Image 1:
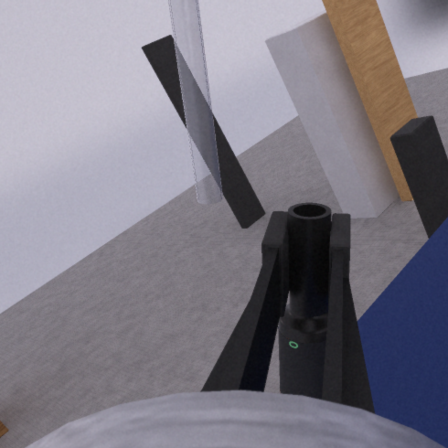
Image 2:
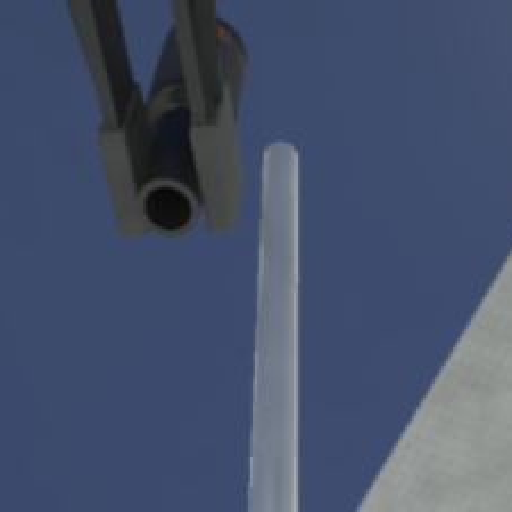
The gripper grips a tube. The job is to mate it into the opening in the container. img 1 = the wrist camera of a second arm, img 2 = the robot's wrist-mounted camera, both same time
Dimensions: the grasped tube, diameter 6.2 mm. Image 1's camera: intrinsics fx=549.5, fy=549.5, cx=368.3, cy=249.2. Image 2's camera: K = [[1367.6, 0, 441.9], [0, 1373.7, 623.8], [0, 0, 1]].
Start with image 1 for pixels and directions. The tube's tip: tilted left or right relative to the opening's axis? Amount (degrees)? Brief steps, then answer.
Tip at (210, 199)
30 mm back along its center line: (193, 74)
If it were straight, that would be at (199, 74)
The difference has a component of 6.8 px left
At about 4.63 px/mm, that's 6.8 / 4.63 = 1.5 mm
Its back end leans asin(1.5 / 30) = 3° that way, so its tip points right
Answer: Right, 3 deg

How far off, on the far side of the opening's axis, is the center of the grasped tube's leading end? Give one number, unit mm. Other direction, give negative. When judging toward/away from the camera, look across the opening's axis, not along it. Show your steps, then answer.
Image 1: tip at (210, 199), opening at (309, 210)
Image 2: tip at (280, 158), opening at (167, 208)
Let g be the gap along the axis, d the offset away from image 1's camera, and s the offset to the right in image 1
s ≈ -25.4 mm
In image 1 it looks 2.5 mm out along the axis: 0.93 g + 0.38 d + 0.03 s = 2.5
In image 2 it looks 17.1 mm across the axis (right is positive): 0.54 d - 0.84 s = 17.1
Solving: g = 6.7 mm, d = -7.8 mm
Answer: -7.8

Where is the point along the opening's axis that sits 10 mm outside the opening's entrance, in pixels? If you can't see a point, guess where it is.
(309, 175)

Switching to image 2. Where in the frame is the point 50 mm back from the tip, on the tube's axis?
(277, 307)

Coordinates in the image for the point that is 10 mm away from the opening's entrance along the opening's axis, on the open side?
(161, 234)

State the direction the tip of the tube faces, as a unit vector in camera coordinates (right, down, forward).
[-0.07, -0.70, 0.71]

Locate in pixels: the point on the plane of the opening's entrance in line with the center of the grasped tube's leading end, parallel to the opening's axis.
(283, 141)

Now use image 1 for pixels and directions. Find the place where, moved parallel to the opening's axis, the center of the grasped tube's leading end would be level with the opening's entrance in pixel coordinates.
(212, 224)

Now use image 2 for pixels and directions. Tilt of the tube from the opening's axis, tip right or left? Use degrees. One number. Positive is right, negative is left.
-3

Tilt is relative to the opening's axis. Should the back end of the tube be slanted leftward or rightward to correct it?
It should be slanted leftward.
